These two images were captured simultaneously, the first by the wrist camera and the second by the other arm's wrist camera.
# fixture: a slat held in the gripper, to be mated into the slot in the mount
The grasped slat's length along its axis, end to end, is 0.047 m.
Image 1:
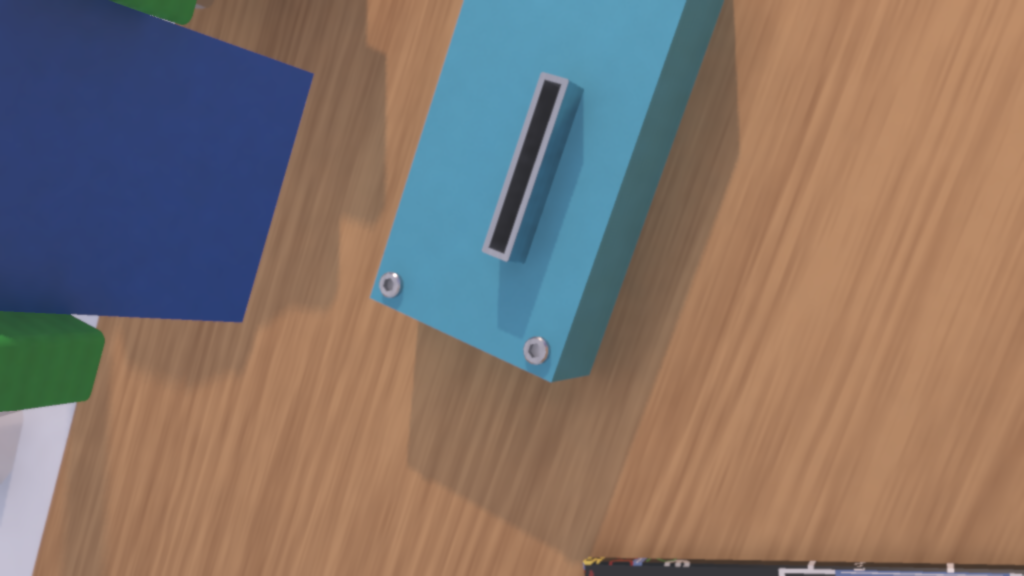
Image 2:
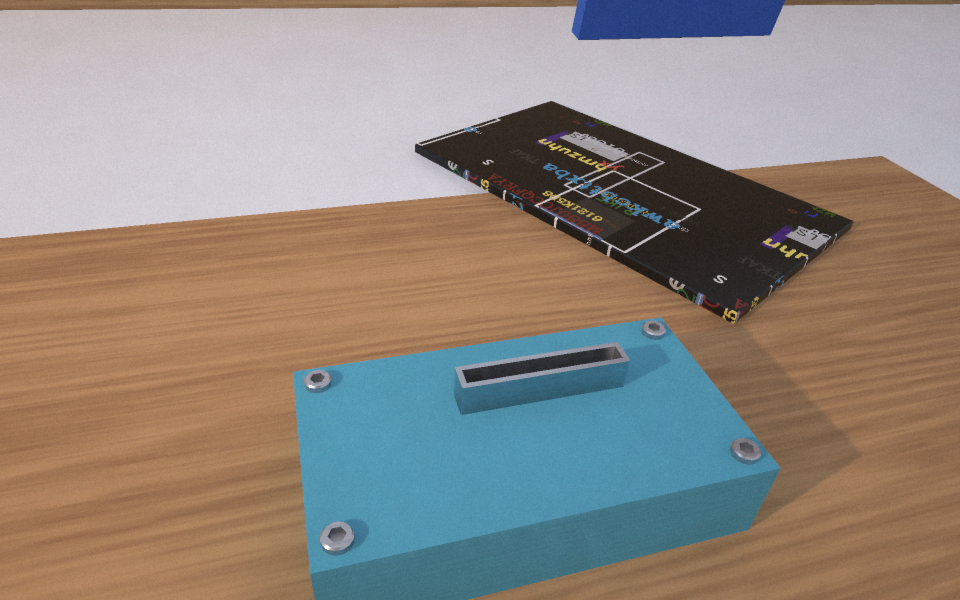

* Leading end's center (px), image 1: (272, 198)
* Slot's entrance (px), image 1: (524, 167)
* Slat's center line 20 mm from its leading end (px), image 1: (141, 172)
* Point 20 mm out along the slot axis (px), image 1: (479, 152)
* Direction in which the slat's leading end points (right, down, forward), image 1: [0.58, 0.07, 0.81]
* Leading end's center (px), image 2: (674, 34)
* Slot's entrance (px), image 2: (544, 363)
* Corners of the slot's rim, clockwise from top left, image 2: (461, 370), (615, 346), (622, 357), (466, 383)
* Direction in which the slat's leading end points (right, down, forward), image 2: [-0.10, 0.69, 0.72]
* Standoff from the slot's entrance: 73 mm
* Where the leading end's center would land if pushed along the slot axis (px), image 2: (602, 351)
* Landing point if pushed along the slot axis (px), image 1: (505, 235)
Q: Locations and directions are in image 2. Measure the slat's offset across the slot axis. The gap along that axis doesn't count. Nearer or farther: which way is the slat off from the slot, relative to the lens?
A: Farther
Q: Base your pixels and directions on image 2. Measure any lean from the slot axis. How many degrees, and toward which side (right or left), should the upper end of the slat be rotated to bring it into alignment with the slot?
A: 5° to the left
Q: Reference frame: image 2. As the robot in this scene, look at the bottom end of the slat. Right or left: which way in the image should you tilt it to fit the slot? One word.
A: right
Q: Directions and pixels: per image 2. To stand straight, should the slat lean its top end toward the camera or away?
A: away
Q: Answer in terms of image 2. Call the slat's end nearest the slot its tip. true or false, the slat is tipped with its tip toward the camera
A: false
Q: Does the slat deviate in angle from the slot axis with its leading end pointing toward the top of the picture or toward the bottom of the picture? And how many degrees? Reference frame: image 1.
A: 1° down
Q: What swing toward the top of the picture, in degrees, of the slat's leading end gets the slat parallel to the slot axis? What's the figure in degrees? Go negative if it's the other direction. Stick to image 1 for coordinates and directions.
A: 1
